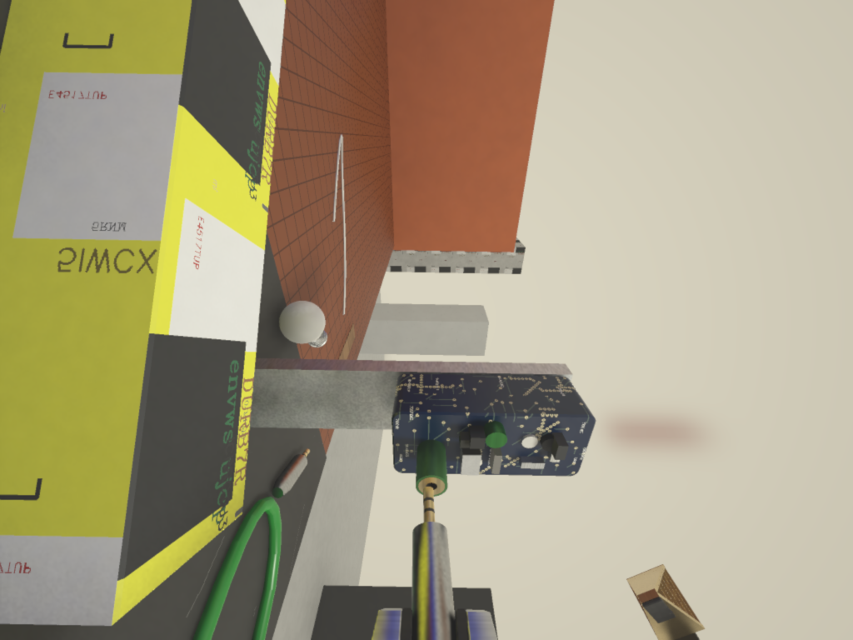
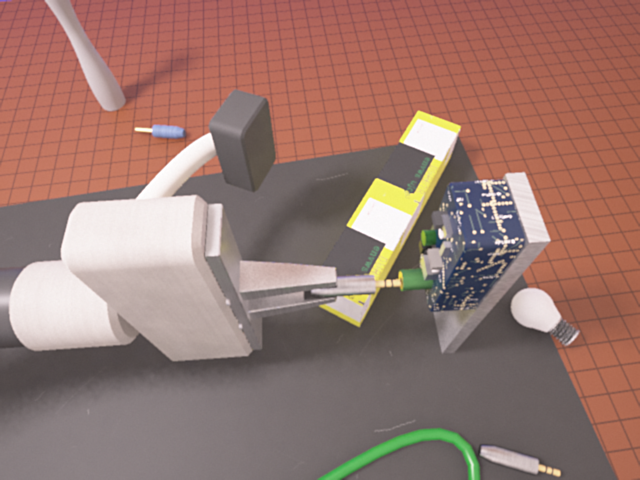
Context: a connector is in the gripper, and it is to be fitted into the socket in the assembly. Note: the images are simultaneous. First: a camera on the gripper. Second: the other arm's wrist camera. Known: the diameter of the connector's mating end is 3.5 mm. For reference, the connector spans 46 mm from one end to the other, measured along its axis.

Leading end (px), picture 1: [428, 488]
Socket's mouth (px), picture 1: [431, 486]
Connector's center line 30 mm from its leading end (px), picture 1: [432, 599]
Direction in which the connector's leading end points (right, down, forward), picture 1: [-0.03, -0.44, 0.90]
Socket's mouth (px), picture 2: [401, 280]
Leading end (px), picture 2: [400, 282]
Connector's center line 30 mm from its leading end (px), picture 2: [342, 286]
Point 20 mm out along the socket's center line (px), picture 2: [362, 283]
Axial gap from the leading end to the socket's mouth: 0.2 mm
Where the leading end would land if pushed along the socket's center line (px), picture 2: [400, 282]
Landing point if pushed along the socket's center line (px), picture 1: [428, 487]
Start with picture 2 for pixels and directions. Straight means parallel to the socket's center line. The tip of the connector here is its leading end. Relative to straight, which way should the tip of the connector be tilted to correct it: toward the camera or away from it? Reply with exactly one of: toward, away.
toward
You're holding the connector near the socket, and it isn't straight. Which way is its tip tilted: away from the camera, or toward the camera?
away
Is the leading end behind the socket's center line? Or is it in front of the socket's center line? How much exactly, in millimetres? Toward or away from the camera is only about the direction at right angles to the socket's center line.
Behind, 0.7 mm
